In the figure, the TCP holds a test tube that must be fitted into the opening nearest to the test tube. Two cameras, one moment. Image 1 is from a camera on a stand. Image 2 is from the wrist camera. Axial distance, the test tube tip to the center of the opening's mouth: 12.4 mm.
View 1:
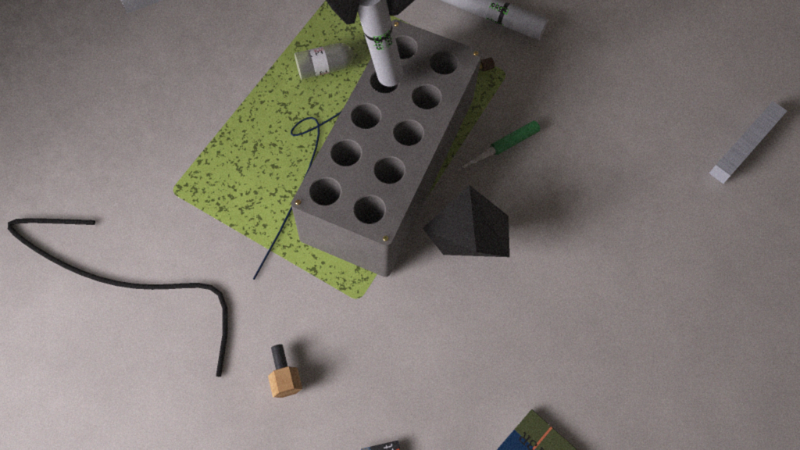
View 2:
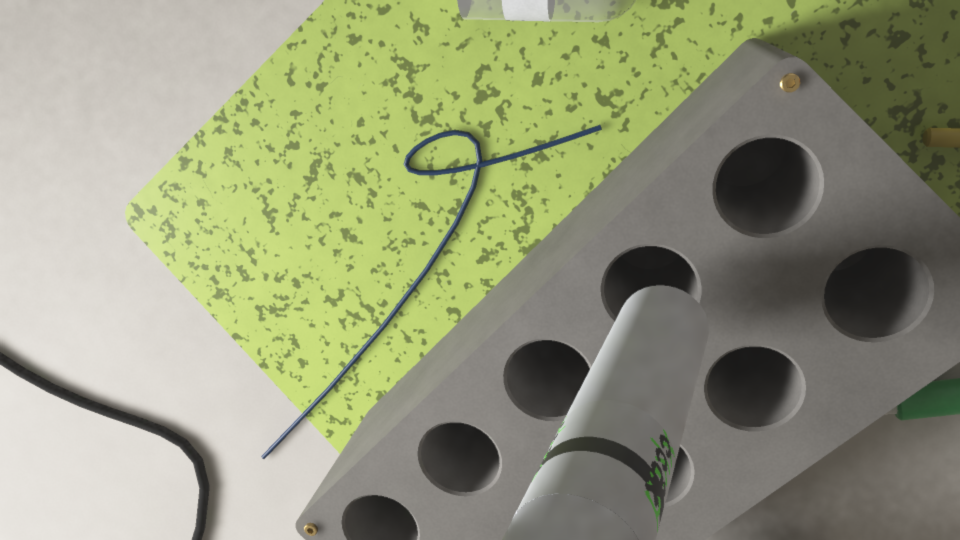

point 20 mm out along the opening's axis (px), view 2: (650, 319)
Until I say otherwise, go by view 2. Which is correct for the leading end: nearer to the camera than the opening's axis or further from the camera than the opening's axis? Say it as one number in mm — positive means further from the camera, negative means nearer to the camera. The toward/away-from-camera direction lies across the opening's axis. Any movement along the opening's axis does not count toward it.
4.7
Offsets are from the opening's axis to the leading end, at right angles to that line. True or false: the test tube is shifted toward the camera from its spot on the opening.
False
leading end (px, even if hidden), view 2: (663, 324)
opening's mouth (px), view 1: (385, 80)
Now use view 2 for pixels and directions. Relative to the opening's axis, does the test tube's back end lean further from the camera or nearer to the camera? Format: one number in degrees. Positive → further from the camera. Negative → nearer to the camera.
1
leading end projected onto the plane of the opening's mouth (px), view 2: (662, 306)
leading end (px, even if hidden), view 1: (390, 75)
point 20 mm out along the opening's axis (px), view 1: (385, 67)
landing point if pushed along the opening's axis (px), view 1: (390, 83)
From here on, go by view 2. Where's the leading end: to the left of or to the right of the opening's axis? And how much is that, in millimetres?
right, 3.2 mm
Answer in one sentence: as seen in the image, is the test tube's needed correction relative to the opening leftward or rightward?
Its needed correction is leftward.
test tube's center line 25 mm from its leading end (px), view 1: (386, 60)
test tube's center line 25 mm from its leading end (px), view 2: (646, 370)
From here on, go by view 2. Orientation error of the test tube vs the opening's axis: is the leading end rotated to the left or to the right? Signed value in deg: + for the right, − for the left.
10
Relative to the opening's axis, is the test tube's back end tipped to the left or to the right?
left
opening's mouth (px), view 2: (650, 290)
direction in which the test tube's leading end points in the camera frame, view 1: [0.13, 0.32, 0.94]
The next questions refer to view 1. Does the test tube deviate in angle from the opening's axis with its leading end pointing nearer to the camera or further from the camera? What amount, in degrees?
further, 5 degrees
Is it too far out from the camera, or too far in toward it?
Too far in toward the camera, 2.9 mm.
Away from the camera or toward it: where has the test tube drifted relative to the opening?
Toward it
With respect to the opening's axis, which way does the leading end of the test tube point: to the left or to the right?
right
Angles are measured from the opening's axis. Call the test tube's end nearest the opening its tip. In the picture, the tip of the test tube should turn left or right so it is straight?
left
